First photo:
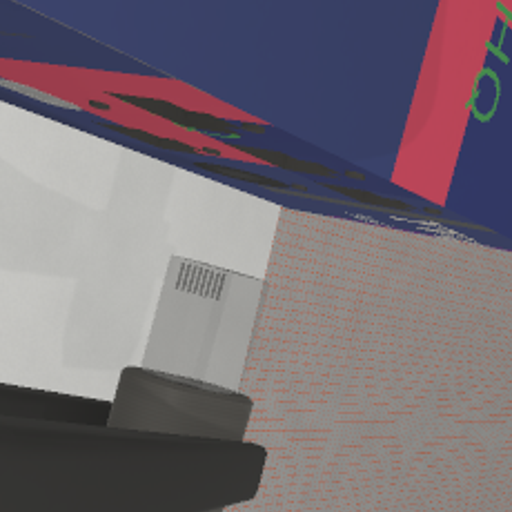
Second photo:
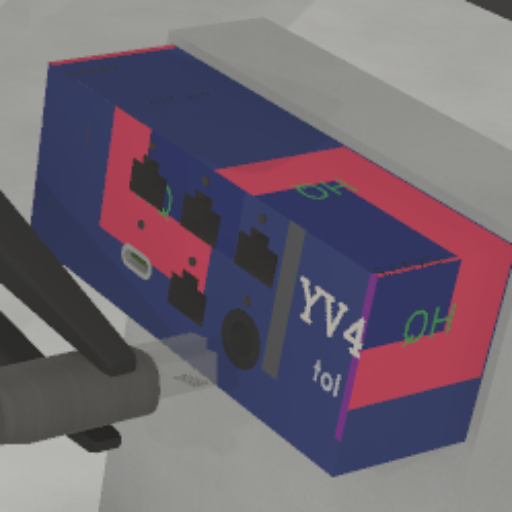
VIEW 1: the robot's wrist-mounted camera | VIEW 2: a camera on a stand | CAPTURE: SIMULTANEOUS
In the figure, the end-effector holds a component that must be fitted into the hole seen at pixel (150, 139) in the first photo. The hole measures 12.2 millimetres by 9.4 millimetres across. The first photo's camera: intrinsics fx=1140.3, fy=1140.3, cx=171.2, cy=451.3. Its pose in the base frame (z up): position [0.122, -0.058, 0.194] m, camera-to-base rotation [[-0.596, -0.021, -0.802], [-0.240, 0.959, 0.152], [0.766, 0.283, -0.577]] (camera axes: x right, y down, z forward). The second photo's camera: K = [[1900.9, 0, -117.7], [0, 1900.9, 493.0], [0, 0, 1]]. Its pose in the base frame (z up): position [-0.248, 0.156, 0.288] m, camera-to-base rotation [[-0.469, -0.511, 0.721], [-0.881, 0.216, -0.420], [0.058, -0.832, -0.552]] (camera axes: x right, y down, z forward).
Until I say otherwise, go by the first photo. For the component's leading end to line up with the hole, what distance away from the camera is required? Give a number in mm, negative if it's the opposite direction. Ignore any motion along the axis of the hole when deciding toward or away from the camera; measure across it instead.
-17

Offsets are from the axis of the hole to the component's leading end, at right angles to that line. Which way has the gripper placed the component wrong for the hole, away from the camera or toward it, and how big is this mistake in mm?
Away from the camera, 17 mm.

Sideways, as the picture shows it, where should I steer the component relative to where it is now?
Further left

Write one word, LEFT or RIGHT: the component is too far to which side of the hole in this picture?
RIGHT

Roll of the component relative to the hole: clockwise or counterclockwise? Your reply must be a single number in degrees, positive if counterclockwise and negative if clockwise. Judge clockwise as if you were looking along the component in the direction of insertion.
15

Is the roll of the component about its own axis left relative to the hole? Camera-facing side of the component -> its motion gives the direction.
yes

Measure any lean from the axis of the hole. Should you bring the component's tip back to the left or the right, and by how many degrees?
The left, 2°
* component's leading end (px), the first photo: (221,268)
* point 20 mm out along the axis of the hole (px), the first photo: (108,316)
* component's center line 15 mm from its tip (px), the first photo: (189,382)
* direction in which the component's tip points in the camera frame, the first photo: [0.26, -0.95, -0.15]
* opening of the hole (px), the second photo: (186,299)
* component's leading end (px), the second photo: (199,362)
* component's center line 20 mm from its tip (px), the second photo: (113,382)
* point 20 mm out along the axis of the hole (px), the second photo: (105,316)
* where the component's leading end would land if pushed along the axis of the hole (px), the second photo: (247,351)
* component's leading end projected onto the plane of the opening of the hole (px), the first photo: (243,178)

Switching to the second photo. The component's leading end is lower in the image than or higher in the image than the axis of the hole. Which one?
lower

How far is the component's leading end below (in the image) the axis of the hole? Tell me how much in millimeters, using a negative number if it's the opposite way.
13
